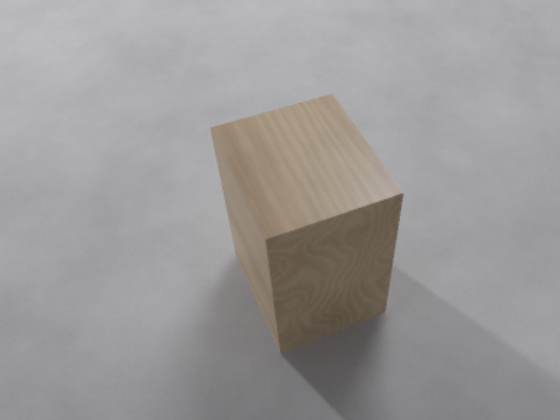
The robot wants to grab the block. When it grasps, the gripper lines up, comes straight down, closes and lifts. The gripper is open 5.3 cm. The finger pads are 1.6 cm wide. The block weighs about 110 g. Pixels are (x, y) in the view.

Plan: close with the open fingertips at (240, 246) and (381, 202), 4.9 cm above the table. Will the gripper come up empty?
No.
